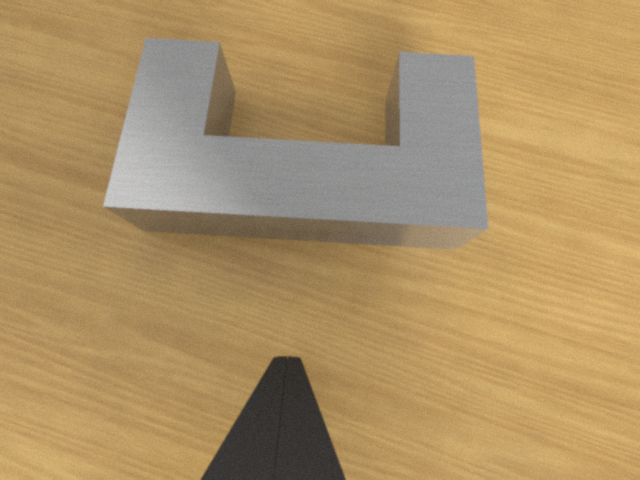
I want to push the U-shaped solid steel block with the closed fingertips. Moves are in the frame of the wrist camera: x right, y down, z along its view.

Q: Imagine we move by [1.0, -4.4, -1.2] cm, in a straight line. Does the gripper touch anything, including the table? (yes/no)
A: no

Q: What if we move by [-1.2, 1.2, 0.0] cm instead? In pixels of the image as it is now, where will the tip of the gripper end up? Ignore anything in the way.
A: [252, 393]
